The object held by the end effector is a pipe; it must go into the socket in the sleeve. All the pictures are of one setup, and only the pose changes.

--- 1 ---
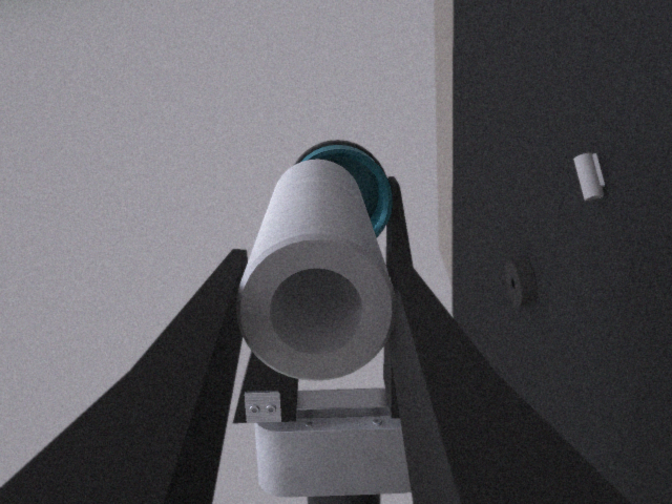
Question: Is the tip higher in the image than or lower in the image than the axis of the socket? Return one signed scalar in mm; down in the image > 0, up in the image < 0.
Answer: -1
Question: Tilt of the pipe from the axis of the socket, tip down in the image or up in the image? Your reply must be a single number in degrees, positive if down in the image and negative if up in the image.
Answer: -3
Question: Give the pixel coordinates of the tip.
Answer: (317, 203)
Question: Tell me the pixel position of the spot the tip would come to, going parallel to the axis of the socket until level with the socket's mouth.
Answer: (317, 200)

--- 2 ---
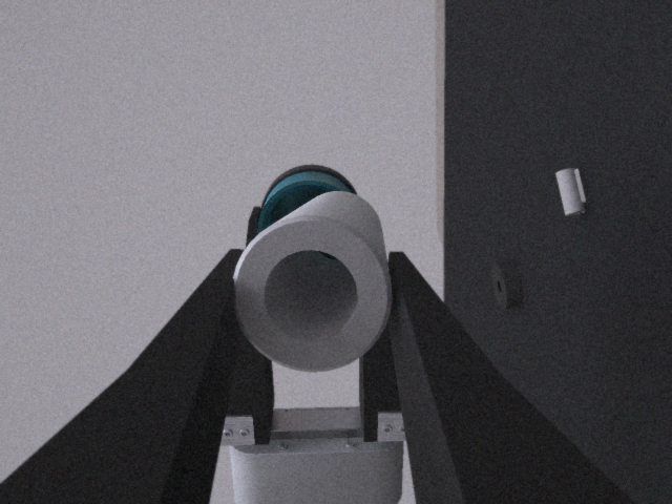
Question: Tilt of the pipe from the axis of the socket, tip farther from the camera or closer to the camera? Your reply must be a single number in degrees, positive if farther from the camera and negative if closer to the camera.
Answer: 8
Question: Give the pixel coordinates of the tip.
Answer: (338, 235)
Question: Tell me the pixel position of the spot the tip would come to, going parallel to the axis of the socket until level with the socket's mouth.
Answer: (338, 232)

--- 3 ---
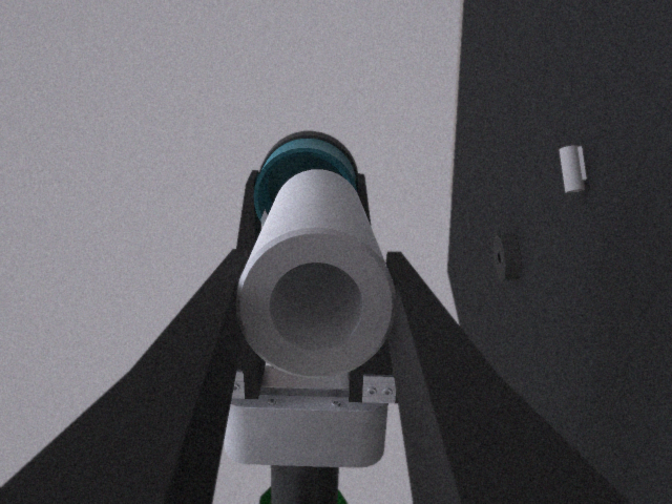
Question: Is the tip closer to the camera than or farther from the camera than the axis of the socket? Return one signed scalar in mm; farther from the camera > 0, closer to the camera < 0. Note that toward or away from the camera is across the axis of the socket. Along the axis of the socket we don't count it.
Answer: 2
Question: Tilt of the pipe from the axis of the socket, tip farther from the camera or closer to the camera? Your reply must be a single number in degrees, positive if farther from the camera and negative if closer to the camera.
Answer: 7
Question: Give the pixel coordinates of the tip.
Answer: (317, 213)
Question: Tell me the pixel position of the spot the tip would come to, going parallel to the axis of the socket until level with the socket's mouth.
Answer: (318, 205)

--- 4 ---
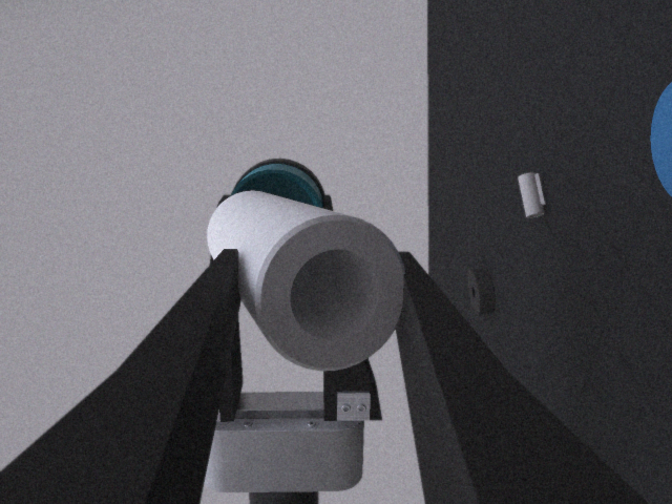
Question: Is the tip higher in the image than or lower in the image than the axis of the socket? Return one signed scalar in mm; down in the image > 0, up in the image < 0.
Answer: 1
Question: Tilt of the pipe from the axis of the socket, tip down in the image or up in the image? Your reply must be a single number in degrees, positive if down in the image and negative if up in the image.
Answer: 6
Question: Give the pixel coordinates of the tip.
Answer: (252, 235)
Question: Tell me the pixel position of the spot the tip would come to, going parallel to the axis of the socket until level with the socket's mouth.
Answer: (259, 221)

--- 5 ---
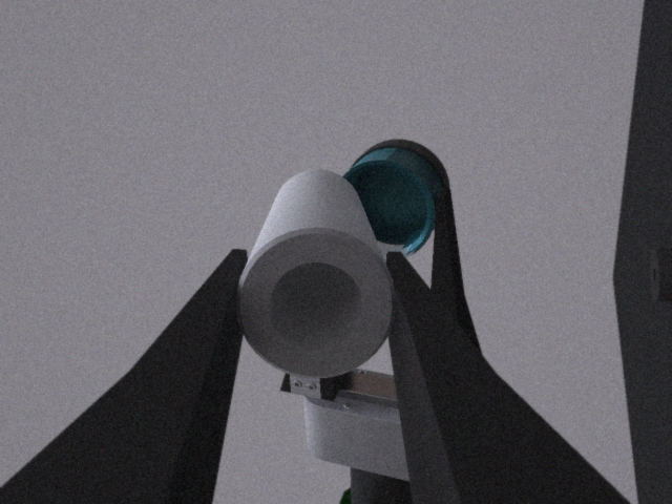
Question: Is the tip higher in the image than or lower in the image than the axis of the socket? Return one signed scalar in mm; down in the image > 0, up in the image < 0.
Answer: -1
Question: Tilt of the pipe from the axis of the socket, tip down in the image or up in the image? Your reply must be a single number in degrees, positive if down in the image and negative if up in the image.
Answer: 9
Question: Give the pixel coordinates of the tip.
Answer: (317, 213)
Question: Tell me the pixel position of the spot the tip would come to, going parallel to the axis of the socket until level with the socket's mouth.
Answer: (328, 204)

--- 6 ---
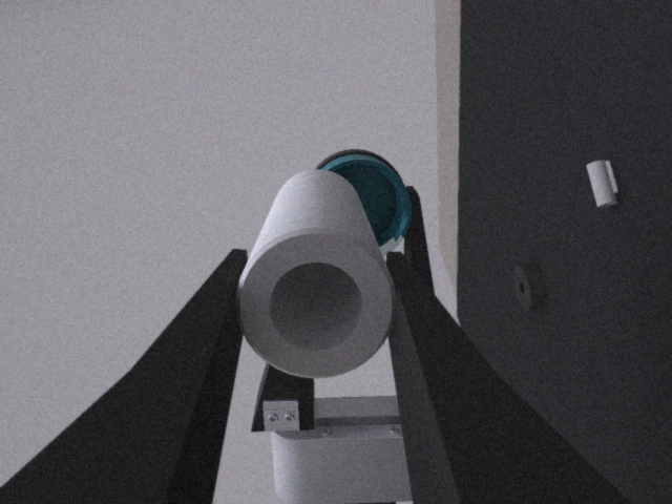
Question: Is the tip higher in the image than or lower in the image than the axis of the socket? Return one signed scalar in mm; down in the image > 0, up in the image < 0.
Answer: -1
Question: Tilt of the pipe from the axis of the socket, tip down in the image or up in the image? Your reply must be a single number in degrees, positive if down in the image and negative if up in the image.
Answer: 0
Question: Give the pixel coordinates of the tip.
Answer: (317, 213)
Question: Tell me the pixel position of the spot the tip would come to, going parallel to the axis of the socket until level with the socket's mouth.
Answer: (317, 210)

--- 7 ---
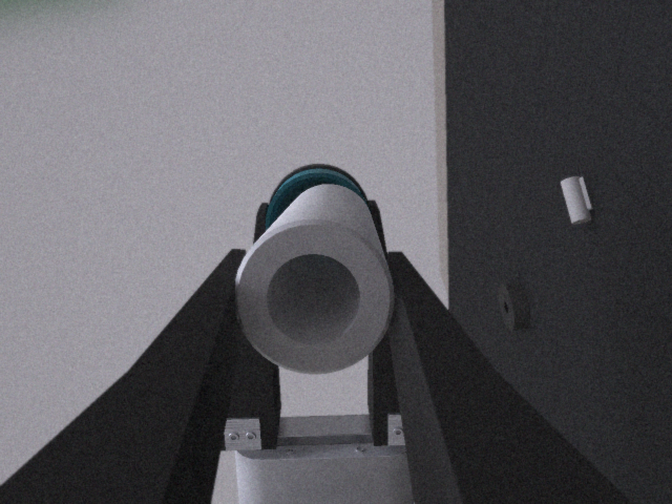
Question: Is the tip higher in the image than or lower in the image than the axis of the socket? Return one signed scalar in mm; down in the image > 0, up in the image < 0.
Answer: 0
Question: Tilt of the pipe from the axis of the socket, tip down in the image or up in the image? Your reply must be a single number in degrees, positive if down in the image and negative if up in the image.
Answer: 2
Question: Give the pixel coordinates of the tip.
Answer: (328, 228)
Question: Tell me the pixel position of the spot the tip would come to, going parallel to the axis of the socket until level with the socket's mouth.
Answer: (328, 226)

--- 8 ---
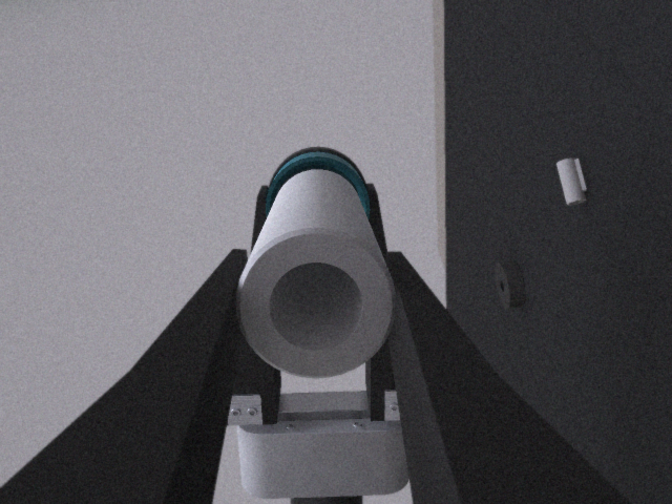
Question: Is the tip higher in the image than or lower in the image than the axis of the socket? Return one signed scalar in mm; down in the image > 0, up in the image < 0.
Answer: 0
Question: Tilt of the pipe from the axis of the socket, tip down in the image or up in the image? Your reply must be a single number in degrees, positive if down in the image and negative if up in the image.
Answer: 0
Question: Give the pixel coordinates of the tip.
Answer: (317, 213)
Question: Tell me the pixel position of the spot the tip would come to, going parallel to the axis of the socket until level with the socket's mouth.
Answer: (317, 209)
